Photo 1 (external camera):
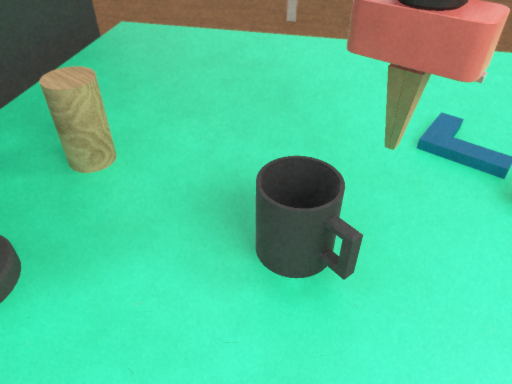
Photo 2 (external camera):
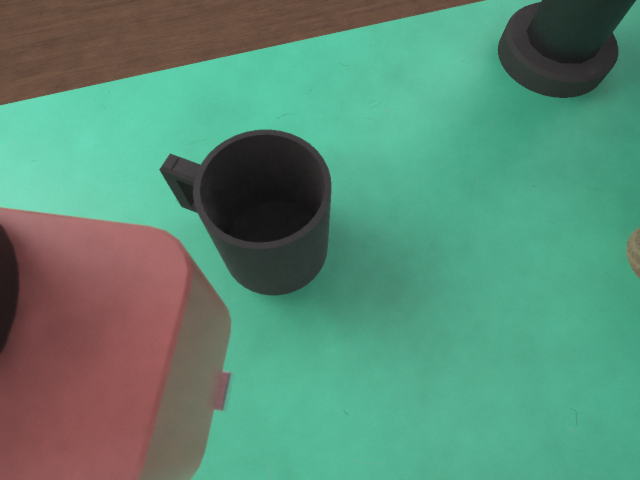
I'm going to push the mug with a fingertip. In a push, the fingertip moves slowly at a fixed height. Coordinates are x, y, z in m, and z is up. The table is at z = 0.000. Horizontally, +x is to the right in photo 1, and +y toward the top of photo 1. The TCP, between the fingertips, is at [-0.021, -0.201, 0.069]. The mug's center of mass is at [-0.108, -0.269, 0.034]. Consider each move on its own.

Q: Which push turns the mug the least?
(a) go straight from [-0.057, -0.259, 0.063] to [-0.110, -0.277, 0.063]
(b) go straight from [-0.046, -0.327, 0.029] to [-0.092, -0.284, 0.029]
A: (b)
